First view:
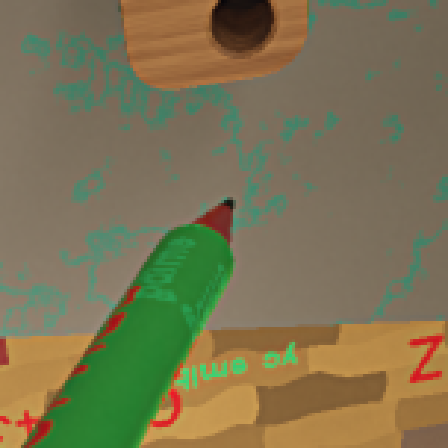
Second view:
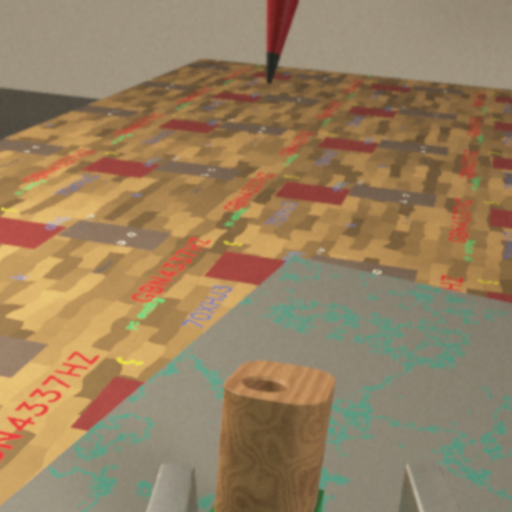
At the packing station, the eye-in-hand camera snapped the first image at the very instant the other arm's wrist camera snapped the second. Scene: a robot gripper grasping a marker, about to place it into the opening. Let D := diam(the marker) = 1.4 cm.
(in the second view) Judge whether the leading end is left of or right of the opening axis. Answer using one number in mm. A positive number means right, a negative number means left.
-8
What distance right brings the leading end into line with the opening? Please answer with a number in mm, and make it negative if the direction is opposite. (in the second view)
8
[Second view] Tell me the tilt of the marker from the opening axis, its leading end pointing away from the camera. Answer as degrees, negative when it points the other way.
-11
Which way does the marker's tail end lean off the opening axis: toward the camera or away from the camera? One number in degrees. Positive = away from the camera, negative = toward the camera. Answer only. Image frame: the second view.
11
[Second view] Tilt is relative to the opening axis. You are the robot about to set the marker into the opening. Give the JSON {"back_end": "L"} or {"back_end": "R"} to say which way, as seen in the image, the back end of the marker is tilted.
{"back_end": "R"}
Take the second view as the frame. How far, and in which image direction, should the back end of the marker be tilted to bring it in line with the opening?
5° to the left
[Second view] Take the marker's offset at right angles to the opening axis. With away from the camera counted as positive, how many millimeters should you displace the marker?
-4 mm
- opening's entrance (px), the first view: (241, 21)
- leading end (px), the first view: (230, 201)
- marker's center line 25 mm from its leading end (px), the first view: (198, 253)
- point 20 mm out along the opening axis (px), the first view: (241, 45)
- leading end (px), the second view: (269, 82)
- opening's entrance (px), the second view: (265, 383)
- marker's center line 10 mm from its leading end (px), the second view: (275, 43)
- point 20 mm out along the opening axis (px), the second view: (271, 327)
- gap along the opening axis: 90 mm
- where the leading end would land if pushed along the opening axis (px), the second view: (242, 377)
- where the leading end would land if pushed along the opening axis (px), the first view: (234, 61)
